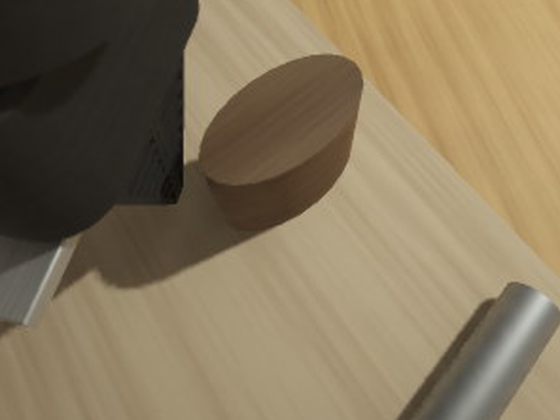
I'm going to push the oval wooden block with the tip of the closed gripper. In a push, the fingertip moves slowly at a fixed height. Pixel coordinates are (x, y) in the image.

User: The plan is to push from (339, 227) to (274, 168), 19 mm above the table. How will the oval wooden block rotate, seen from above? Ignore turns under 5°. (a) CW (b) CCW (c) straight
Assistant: a
